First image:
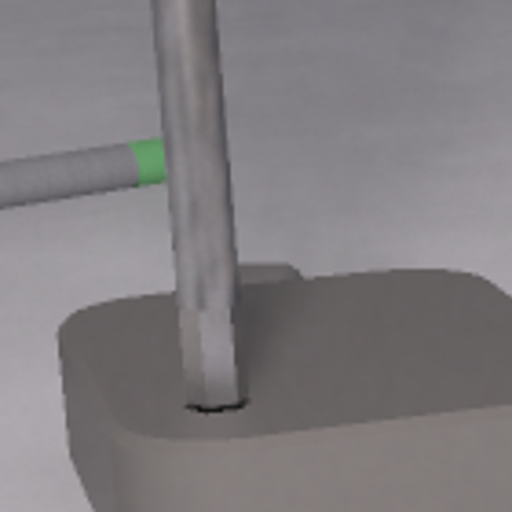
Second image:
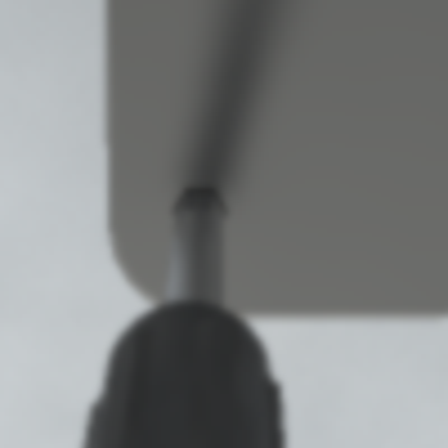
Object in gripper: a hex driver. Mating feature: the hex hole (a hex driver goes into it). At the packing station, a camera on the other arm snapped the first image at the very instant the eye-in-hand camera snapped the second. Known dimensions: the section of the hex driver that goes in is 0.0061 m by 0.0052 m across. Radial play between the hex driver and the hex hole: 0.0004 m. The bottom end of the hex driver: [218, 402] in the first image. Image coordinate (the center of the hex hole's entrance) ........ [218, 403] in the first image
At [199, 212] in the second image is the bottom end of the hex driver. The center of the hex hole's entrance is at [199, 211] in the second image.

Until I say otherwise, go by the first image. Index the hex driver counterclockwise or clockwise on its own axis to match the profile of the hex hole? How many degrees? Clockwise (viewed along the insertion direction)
0.0°

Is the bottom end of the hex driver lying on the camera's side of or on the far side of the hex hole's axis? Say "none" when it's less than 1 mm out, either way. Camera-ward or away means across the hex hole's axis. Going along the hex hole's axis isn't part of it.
none

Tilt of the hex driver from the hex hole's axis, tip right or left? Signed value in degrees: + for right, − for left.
+0.2
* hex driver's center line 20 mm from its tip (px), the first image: [200, 201]
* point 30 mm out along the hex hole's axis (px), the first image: [192, 97]
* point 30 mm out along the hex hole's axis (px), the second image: [196, 280]
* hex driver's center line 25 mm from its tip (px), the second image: [196, 269]
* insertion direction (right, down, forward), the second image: [0.00, -0.25, 0.97]
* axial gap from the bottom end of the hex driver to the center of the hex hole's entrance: 0.2 mm
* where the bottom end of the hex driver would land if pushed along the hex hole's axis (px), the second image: [199, 211]
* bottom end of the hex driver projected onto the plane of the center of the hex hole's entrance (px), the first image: [218, 403]
